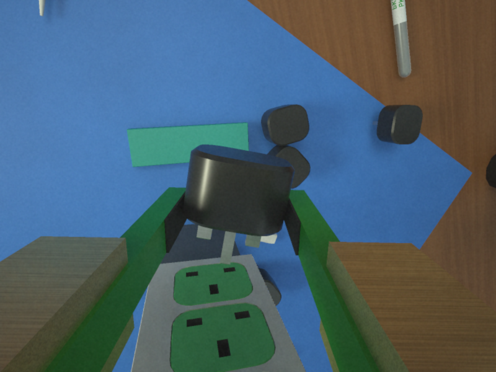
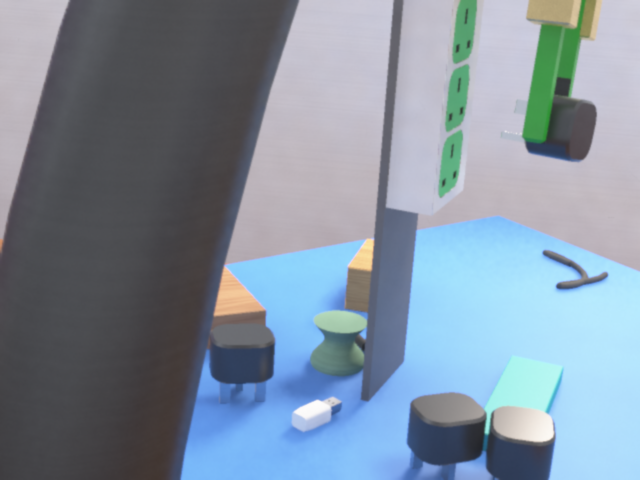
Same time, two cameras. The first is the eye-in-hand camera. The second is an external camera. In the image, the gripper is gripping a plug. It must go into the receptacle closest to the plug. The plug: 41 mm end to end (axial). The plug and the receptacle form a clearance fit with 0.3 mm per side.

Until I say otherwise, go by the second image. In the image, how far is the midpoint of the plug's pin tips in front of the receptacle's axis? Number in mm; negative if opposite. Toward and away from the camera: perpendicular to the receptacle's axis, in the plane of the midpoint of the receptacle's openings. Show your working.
The second image: leading end at (513,119), receptacle at (457,97)
The first image: leading end at (226,250), receptacle at (221,333)
Let g be the gap along the axis, d the offset away from the second image's camera, and s the offset downward in the second image
s ≈ 7.5 mm
In the second image it looks 33.3 mm out along the axis: 0.96 g + 0.27 d = 33.3
In the first image it looks 3.3 mm across the axis (right is positive): -1.0 d + 0.1 s = 3.3
Solving: g = 35.4 mm, d = -2.6 mm
Answer: +2.6

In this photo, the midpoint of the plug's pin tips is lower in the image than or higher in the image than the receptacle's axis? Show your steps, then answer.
Leading end at (513,119), receptacle at (457,97)
Gap along the axis ≈ 35.3 mm
Pushed straight in, it lands at (454,110)
Its miss has a component of 13.1 px toward the bottom of the picture
Scale that way ≈ 1.73 px/mm
Offset = 13.1 / 1.73 = 7.6 mm
Answer: Lower

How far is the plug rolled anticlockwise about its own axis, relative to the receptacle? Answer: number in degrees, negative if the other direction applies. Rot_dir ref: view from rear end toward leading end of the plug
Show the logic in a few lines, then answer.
Across its leading end, its midline runs from (510,139) to (518,99)
Matched to the receptacle, that would run from (511,139) to (516,99)
So it's rolled about 12° clockwise
Answer: -12

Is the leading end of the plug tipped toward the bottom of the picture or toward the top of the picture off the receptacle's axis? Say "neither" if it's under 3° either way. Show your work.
Leading end at (513,119)
30 mm back along its center line: (563,128)
If it were straight, that would be at (566,127)
The difference has a component of 1.6 px toward the bottom of the picture
At about 1.81 px/mm, that's 1.6 / 1.81 = 0.9 mm
Its rear end leans asin(0.9 / 30) = 2° that way, so its leading end points toward the top of the picture
Answer: neither

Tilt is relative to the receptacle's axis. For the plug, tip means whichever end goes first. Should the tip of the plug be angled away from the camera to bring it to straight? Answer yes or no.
no

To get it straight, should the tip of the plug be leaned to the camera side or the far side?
Lean it 10° to the camera side.
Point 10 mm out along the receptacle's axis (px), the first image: (220,314)
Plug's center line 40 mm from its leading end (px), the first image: (243,158)
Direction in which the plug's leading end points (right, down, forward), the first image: [-0.18, 0.96, 0.23]
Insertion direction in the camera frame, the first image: [0.00, 0.96, 0.26]
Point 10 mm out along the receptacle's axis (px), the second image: (474,100)
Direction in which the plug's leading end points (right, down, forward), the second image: [-0.82, -0.22, 0.52]
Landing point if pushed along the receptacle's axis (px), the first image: (228,321)

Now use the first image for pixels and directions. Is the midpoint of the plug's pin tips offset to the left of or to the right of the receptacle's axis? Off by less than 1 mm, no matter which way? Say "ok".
Right

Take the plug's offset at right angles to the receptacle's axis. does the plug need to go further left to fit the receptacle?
yes

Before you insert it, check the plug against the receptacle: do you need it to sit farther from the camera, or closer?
Closer
